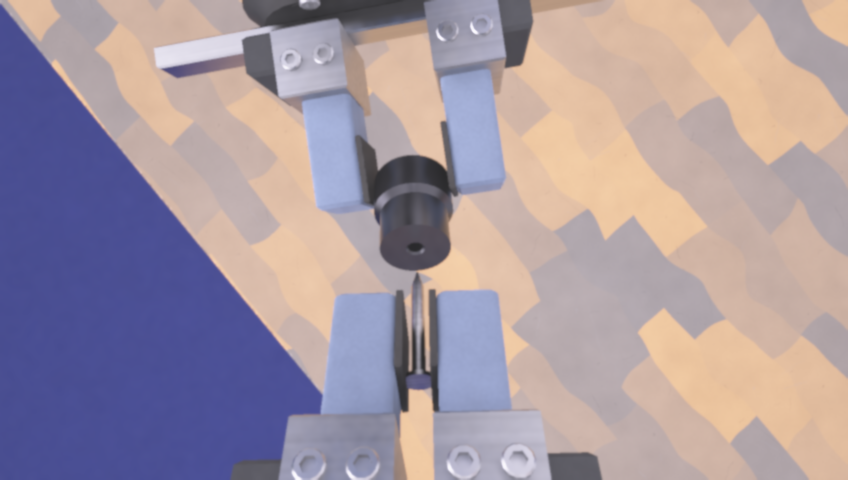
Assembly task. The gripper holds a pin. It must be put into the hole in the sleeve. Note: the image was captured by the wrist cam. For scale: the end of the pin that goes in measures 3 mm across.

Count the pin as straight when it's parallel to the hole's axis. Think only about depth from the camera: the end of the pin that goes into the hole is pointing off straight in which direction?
Away from the camera
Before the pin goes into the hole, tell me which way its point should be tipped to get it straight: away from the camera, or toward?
Toward
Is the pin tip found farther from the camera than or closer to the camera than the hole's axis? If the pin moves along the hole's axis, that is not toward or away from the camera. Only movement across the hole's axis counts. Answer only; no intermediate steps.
farther
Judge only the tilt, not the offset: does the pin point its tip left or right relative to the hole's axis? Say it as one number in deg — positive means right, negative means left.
2
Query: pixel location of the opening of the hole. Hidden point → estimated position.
(415, 248)
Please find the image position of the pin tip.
(417, 272)
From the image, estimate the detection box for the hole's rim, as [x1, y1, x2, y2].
[407, 243, 422, 253]
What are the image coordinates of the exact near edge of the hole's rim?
(415, 243)
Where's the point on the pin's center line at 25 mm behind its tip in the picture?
(418, 367)
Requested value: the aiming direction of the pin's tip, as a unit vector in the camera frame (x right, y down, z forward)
[-0.02, -0.73, 0.68]
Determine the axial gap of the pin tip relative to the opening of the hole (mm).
5 mm
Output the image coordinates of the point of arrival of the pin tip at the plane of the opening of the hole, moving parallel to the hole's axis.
(416, 255)
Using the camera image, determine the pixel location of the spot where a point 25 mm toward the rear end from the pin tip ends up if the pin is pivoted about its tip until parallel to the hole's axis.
(422, 369)
